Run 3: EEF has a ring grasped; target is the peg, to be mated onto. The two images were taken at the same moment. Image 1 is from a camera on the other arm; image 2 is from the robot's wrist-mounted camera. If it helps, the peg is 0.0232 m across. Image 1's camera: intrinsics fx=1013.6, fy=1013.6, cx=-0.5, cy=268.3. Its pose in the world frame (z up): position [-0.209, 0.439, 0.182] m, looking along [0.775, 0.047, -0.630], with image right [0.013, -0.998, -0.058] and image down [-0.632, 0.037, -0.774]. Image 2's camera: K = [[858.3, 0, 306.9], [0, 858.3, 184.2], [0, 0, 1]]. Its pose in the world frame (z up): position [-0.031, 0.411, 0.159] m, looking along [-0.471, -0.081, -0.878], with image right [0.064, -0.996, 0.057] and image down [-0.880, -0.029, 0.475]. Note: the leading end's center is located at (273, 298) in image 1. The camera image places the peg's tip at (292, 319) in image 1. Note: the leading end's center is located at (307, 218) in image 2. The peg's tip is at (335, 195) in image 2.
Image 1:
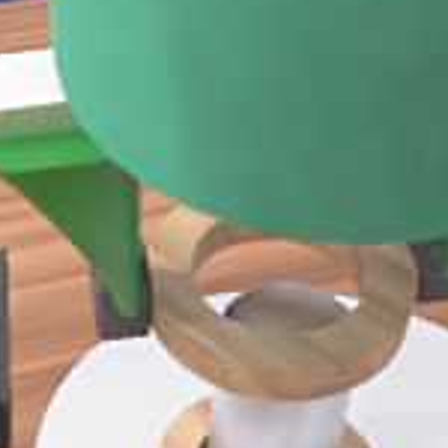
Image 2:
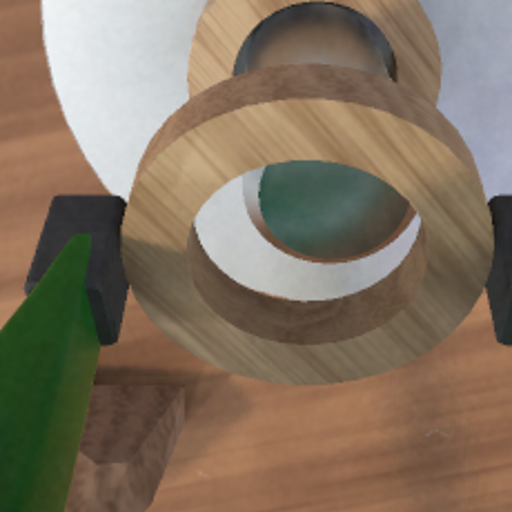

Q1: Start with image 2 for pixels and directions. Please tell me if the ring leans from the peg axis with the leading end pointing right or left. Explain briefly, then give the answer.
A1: Leading end at (307, 218)
10 mm back along its center line: (307, 274)
If it were straight, that would be at (312, 264)
The difference has a component of 6.7 px left
At about 9.13 px/mm, that's 6.7 / 9.13 = 0.7 mm
Its rear end leans asin(0.7 / 10) = 4° that way, so its leading end points right
=> right

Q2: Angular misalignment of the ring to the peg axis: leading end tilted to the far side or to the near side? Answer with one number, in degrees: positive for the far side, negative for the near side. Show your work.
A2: If it were straight, the ring would be seen about 31° from end-on
It's seen about 38° from end-on
Its rear end leans 38 - 31 = 7° to the far side, so its leading end points to the near side
=> -7

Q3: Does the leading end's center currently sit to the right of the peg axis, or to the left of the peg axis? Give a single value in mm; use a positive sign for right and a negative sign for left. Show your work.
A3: Leading end at (307, 218), peg at (335, 195)
Gap along the axis ≈ 5.1 mm
Pushed straight on, it lands at (305, 197)
Its miss has a component of 30.4 px left
Scale that way ≈ 8.03 px/mm
Offset = 30.4 / 8.03 = 3.8 mm
=> -3.8

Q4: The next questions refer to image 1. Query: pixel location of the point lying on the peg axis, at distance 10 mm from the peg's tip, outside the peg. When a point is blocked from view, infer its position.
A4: (300, 273)

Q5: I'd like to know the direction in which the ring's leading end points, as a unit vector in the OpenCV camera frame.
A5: [0.11, 0.68, 0.72]

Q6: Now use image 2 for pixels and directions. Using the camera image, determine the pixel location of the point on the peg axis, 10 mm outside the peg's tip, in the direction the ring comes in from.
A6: (342, 237)

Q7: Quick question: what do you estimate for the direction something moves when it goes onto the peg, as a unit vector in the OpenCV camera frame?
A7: [-0.06, -0.47, 0.88]

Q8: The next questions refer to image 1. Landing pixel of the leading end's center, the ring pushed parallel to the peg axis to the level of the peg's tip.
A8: (270, 322)

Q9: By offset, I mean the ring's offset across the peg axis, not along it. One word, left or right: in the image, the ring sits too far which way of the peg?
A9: left

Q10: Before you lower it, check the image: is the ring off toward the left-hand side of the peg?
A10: Yes
